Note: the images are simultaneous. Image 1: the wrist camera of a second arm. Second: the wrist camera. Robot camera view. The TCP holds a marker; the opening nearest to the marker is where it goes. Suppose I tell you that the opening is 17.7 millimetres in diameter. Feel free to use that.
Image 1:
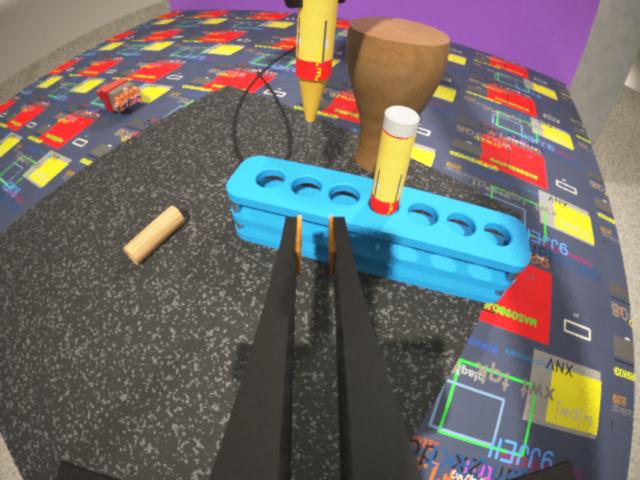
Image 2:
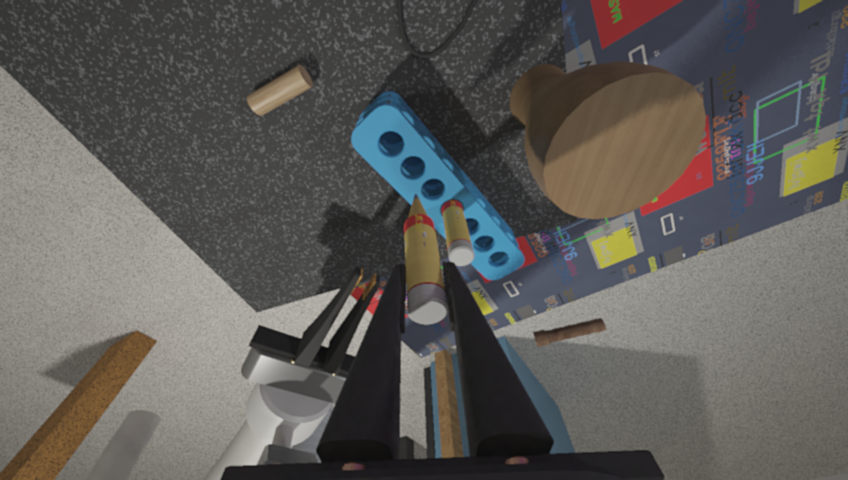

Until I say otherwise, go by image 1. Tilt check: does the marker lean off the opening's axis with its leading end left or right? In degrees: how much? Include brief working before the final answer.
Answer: Leading end at (309, 133)
50 mm back along its center line: (315, 39)
If it were straight, that would be at (310, 39)
The difference has a component of 5.1 px right
At about 2.34 px/mm, that's 5.1 / 2.34 = 2.2 mm
Its rear end leans asin(2.2 / 50) = 3° that way, so its leading end points left
Final answer: left, 3°
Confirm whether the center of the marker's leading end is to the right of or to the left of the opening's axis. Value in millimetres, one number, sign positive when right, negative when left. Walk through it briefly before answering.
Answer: Leading end at (309, 133), opening at (306, 185)
Gap along the axis ≈ 36.1 mm
Pushed straight in, it lands at (309, 185)
Its miss has a component of 2.9 px right
Scale that way ≈ 1.73 px/mm
Offset = 2.9 / 1.73 = 1.7 mm
Final answer: 1.7
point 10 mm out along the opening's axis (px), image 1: (306, 171)
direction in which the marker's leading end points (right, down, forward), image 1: [-0.07, 0.63, 0.77]
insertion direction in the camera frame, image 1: [-0.02, 0.63, 0.77]
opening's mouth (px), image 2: (413, 168)
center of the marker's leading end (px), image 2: (415, 194)
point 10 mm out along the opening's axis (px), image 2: (413, 174)
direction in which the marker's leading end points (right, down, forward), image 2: [-0.05, -0.62, 0.79]
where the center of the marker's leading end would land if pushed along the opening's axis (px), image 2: (415, 169)
